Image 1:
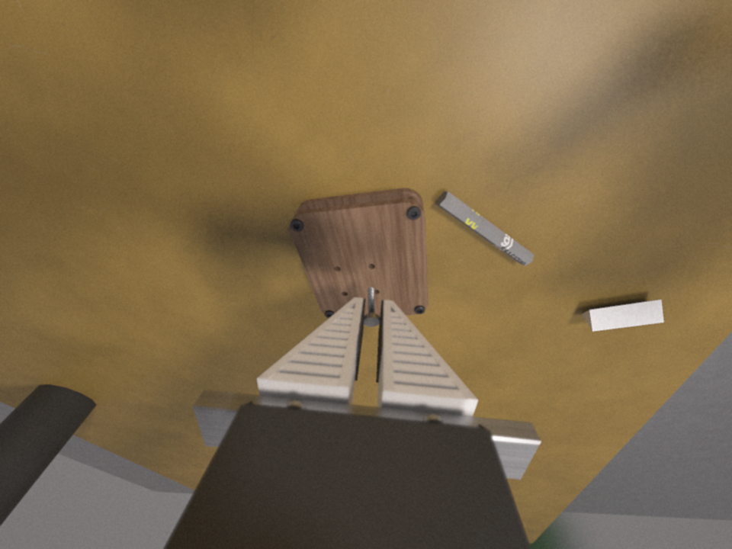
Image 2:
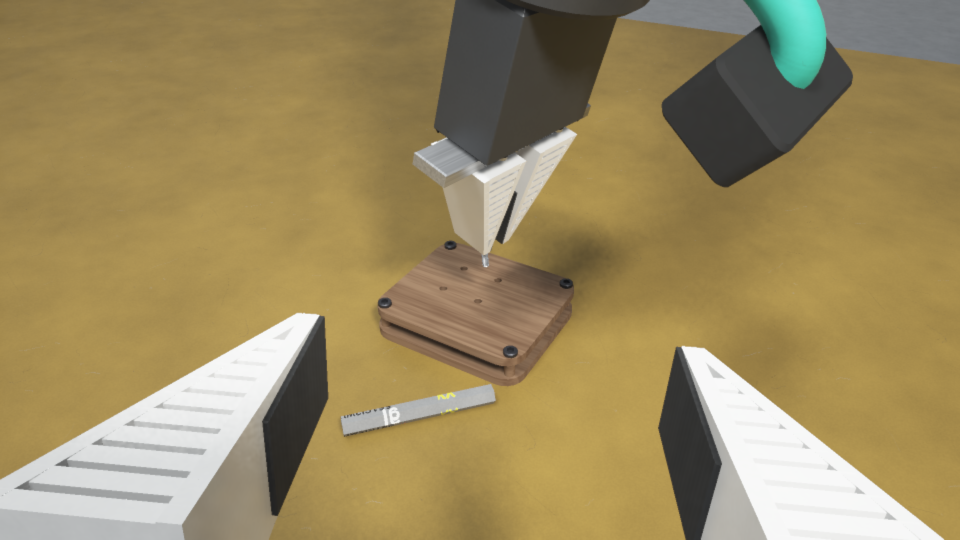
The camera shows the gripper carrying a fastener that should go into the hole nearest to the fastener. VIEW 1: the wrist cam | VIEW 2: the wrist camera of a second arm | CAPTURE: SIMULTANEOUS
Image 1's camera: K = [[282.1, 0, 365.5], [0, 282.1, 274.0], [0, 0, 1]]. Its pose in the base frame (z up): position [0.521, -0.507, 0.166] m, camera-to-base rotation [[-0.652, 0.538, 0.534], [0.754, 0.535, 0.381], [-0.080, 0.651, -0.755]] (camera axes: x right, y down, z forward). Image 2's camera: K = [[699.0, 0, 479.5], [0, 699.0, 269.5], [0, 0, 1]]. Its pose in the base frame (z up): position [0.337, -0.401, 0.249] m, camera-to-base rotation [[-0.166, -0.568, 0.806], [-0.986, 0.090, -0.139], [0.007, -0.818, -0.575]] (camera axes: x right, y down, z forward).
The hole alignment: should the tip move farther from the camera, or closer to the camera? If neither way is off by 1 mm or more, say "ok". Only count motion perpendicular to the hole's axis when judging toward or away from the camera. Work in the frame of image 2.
farther
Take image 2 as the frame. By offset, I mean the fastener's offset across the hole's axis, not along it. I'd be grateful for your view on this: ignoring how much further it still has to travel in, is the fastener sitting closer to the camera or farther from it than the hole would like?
closer
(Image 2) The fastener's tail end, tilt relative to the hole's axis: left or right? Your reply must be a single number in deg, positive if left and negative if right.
6
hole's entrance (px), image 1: (371, 266)
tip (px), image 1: (370, 289)
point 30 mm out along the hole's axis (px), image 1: (367, 305)
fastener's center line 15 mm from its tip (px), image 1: (371, 313)
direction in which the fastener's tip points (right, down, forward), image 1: [-0.01, -0.70, 0.72]
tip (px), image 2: (485, 265)
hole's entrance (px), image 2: (478, 300)
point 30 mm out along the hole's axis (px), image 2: (478, 248)
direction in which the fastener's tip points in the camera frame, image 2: [0.09, 0.80, 0.60]
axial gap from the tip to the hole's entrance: 0.0240 m
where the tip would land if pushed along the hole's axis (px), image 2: (485, 306)
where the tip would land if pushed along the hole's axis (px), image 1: (373, 259)
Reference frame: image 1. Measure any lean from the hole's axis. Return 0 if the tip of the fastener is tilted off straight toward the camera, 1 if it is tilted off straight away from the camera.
0
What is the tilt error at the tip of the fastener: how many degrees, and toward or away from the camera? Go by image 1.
3° toward the camera
